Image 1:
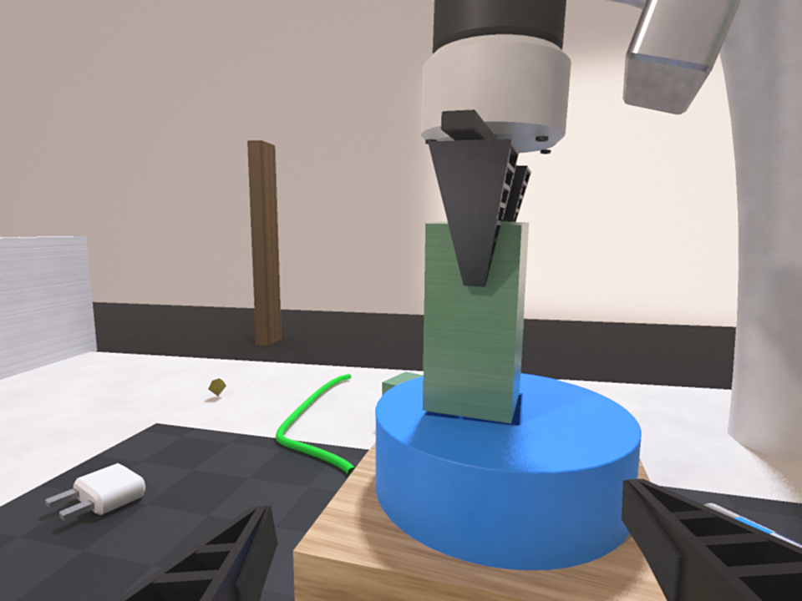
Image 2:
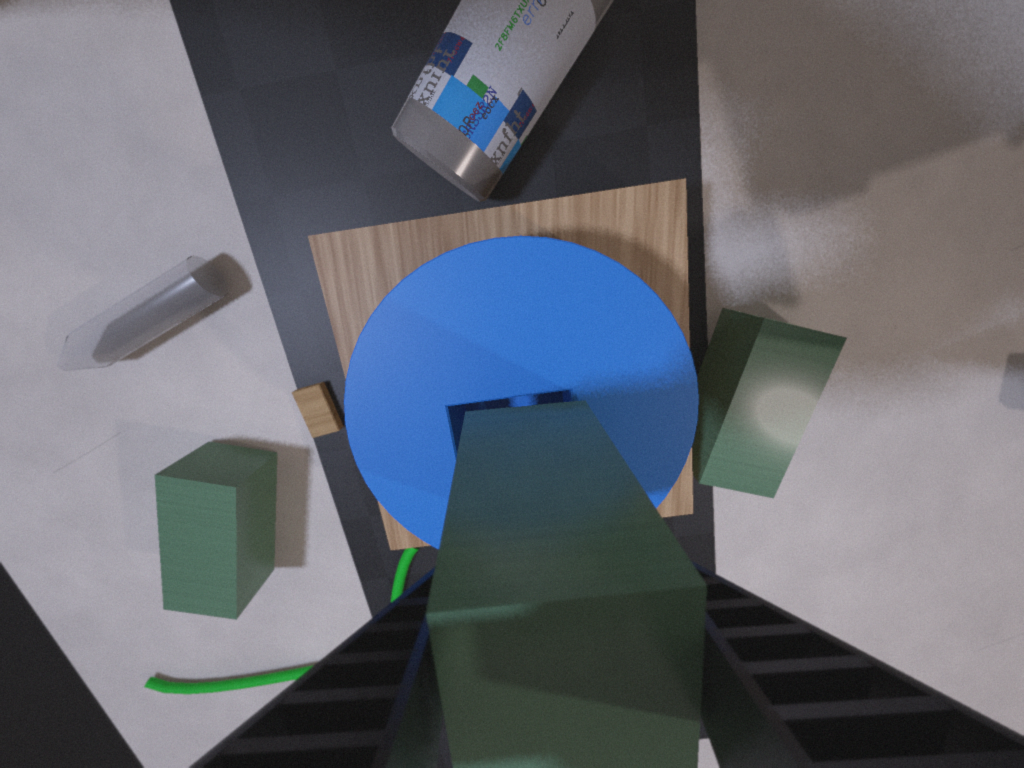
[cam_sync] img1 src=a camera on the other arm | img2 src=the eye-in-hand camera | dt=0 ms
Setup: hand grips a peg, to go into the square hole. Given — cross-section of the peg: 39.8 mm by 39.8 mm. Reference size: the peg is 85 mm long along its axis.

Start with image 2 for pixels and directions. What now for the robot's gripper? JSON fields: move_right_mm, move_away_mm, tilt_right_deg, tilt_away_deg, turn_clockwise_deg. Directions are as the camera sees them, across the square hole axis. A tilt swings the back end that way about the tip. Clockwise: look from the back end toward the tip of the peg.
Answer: {"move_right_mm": -4.3, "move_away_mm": -0.8, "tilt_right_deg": -2, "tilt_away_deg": 1, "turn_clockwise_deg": -3}

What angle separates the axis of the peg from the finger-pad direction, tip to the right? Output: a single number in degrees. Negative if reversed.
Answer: -2.3
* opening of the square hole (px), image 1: (476, 403)
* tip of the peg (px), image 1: (473, 399)
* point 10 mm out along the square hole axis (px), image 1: (477, 383)
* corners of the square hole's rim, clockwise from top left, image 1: (442, 385), (522, 393), (519, 425), (425, 414)
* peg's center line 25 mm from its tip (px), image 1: (475, 350)
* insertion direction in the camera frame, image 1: [-0.01, 0.99, 0.15]
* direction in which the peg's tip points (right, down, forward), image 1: [-0.01, 0.98, 0.19]
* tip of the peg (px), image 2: (529, 460)
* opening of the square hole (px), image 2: (517, 454)
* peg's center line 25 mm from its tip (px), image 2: (536, 499)
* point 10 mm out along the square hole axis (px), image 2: (517, 468)
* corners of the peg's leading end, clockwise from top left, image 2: (465, 411), (585, 400), (589, 505), (478, 516)
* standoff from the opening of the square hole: 3.3 mm
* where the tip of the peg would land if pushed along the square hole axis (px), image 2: (529, 456)
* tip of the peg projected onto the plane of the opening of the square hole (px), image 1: (473, 406)

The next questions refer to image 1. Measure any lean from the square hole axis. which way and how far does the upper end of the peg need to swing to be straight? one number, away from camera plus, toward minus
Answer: +2.3°

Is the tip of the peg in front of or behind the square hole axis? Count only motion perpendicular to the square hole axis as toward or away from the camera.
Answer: in front

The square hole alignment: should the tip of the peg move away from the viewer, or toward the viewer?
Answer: away
